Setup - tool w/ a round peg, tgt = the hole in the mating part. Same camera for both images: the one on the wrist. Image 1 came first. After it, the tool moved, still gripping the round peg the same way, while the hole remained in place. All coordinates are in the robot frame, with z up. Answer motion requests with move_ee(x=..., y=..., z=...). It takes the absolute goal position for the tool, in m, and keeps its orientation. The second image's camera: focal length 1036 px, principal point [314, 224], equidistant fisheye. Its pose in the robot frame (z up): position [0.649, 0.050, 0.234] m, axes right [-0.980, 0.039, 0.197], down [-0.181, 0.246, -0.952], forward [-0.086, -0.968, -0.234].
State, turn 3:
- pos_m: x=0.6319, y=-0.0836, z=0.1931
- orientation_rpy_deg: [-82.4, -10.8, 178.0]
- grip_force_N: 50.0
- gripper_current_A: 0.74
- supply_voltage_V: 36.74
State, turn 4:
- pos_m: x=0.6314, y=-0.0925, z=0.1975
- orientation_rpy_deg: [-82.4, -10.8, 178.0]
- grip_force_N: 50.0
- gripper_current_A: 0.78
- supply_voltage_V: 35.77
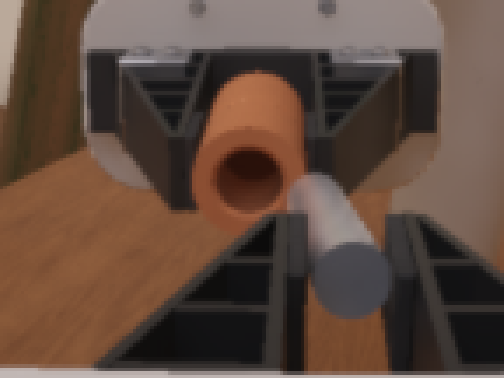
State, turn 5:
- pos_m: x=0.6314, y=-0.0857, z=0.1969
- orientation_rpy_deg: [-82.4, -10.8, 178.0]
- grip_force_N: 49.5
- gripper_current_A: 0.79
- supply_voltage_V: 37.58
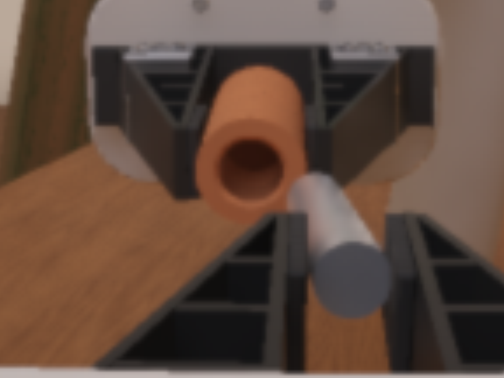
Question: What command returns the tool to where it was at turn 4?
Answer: move_ee(x=0.6314, y=-0.0925, z=0.1975)
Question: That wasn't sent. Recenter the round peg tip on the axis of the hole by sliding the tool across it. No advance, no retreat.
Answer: move_ee(x=0.6435, y=-0.0857, z=0.1965)
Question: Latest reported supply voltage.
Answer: 37.58 V
